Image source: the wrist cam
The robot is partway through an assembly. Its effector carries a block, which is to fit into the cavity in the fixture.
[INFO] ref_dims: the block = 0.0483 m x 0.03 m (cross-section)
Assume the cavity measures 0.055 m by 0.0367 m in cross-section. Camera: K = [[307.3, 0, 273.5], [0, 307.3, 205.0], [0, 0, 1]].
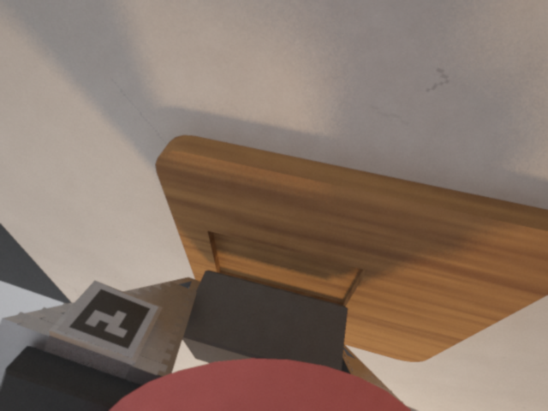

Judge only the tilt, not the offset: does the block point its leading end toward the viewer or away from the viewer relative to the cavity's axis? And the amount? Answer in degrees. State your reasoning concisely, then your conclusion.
If it were straight, the block would be seen about 69° from end-on
It's seen about 69° from end-on
Its tail end leans 69 - 69 = 0°
Final answer: 0°
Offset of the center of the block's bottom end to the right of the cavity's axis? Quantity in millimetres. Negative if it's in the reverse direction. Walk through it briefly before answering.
Leading end at [273, 303], cavity at [281, 274]
Gap along the axis ≈ 10.5 mm
Pushed straight in, it lands at [280, 277]
Its miss has a component of 0.2 px to the left
Scale that way ≈ 2.61 px/mm
Offset = 0.2 / 2.61 = 0.1 mm
Final answer: -0.1
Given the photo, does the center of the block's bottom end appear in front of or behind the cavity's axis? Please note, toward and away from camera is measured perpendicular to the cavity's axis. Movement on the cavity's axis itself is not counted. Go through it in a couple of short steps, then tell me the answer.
Leading end at [273, 303], cavity at [281, 274]
Gap along the axis ≈ 10.5 mm
Pushed straight in, it lands at [280, 277]
Its miss has a component of 3.6 px away from the viewer
Scale that way ≈ 1.15 px/mm
Offset = 3.6 / 1.15 = 3.1 mm
Final answer: behind
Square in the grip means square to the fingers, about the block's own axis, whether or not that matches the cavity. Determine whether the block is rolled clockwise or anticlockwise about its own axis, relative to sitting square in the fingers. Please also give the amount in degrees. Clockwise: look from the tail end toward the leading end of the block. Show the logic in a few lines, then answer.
Across its leading end, its midline runs from [213, 287] to [336, 320]
Square in the fingers, that would run from [215, 278] to [327, 326]
So it's rolled about 22° anticlockwise
Final answer: anticlockwise, 22°
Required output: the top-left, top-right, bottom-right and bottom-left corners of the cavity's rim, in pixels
[207, 230], [367, 270], [342, 311], [217, 277]
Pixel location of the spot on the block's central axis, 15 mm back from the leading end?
[262, 345]
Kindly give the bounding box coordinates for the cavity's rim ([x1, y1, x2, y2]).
[207, 230, 367, 311]
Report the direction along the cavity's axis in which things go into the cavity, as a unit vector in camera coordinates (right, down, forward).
[0.25, -0.75, 0.61]
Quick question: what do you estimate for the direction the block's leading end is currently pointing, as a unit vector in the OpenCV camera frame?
[0.25, -0.75, 0.61]
